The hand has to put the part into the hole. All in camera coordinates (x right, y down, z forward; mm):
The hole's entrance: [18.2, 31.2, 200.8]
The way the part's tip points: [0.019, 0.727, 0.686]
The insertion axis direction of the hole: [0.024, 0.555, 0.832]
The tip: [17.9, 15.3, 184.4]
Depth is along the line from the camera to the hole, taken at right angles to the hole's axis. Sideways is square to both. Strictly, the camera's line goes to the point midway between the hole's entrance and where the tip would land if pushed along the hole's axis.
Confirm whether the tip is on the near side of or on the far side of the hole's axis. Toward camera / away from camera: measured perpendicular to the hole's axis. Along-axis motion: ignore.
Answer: Far side
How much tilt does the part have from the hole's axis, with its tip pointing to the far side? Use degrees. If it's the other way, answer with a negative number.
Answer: -12.8
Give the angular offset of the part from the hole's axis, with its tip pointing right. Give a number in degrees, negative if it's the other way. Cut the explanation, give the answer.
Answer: 1.7
